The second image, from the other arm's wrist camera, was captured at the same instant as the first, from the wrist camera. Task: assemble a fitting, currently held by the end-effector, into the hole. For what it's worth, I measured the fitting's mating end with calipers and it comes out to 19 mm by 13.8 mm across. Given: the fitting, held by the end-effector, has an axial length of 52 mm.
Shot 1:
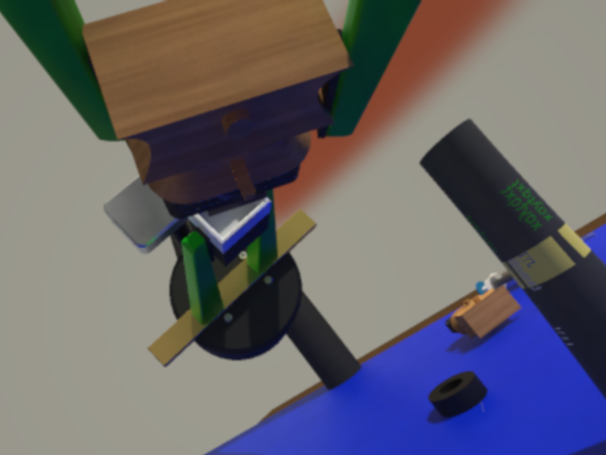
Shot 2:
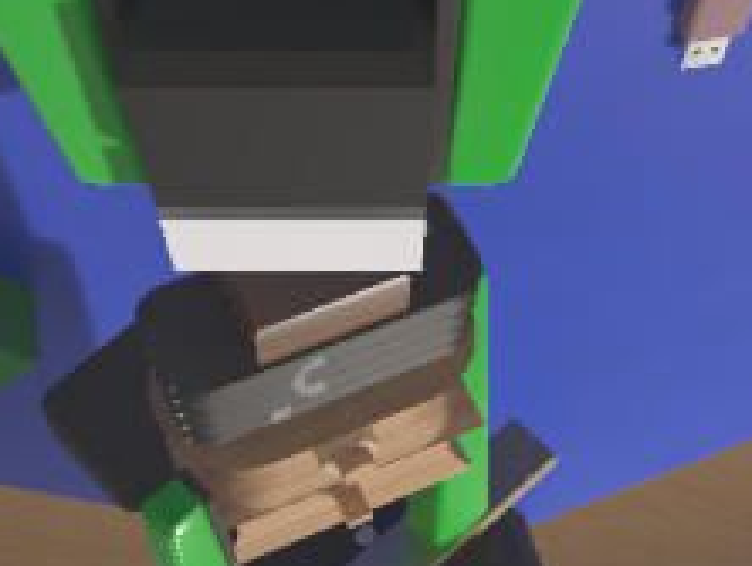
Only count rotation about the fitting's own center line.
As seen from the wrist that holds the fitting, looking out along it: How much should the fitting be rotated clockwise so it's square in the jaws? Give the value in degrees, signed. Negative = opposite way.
19
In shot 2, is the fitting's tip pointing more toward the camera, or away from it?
Toward
